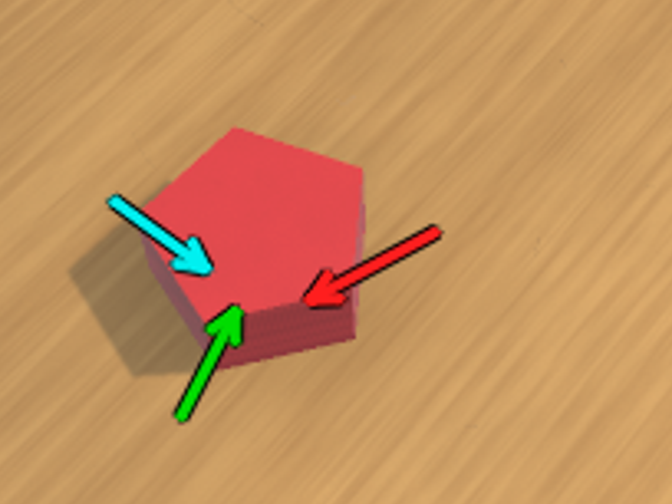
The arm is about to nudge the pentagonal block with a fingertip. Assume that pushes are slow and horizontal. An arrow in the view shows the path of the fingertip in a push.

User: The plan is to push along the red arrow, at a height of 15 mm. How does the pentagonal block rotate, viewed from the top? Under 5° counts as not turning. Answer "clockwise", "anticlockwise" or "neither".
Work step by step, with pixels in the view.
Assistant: The push goes from (435, 232) to (310, 299).
In the view, it goes mostly left.
The center of mass is at (262, 249). Projected to the push's height, it's at (261, 243).
The push's line passes below the center of mass.
Pushing left, below the center of mass, turns it clockwise.
Answer: clockwise
